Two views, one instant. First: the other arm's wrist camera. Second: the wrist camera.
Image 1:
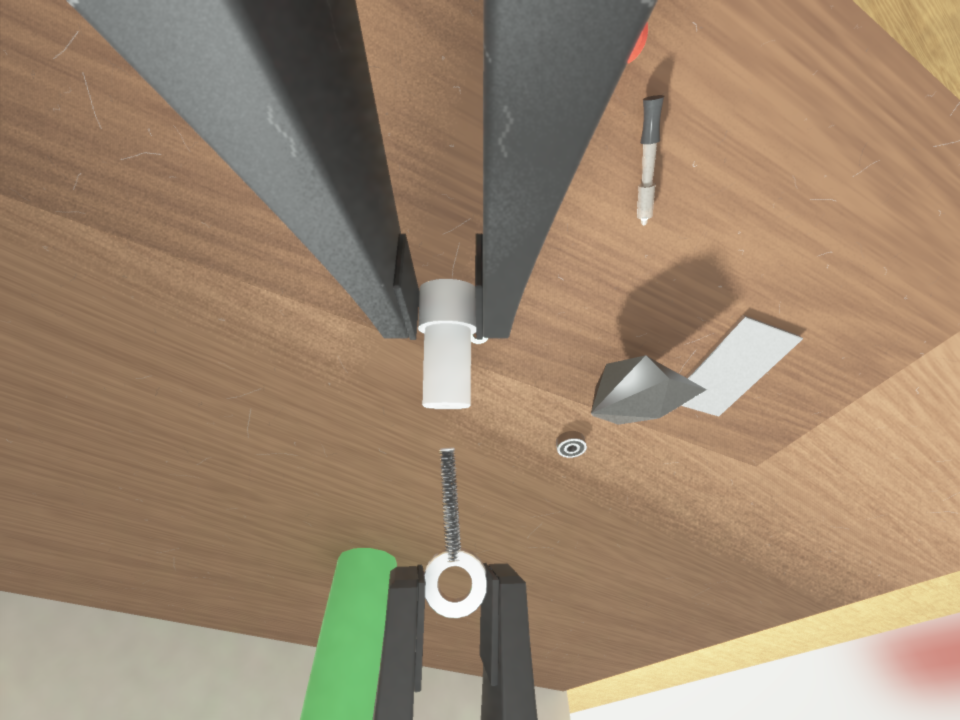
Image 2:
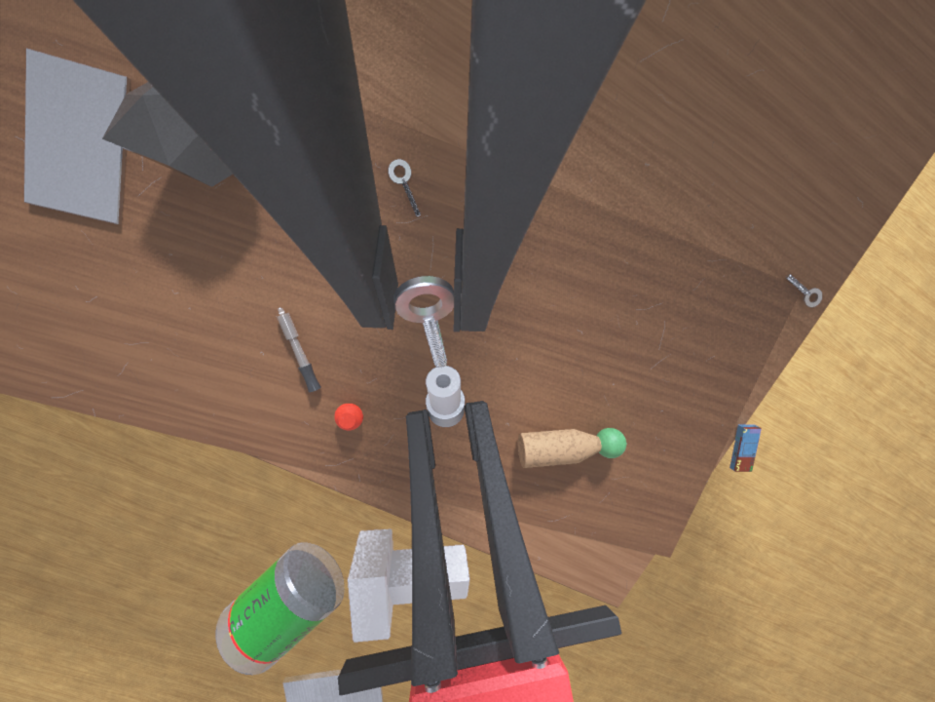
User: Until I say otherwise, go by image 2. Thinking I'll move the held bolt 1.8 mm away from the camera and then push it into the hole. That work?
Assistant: No. That move goes the wrong way. Tilt the held bolt's rear end 4° right and 4° toward the camera, pivoting on its tip. Shift the held bolt 1.8 mm toward the camera. Then push it straight in.
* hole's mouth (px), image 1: [446, 406]
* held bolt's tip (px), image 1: [447, 448]
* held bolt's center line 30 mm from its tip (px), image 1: [454, 578]
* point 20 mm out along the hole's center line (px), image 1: [445, 493]
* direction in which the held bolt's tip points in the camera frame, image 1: [-0.07, -0.99, 0.09]
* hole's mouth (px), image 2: [443, 380]
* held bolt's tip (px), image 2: [440, 362]
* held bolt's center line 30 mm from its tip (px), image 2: [425, 303]
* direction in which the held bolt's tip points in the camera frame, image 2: [0.06, 0.49, 0.87]
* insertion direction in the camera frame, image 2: [-0.02, 0.43, 0.90]
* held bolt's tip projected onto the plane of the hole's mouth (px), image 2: [442, 375]
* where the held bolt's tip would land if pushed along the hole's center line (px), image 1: [447, 407]
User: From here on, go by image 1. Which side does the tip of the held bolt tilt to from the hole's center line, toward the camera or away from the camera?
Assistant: toward
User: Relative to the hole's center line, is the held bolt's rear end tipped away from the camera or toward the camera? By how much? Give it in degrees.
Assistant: away, 4°
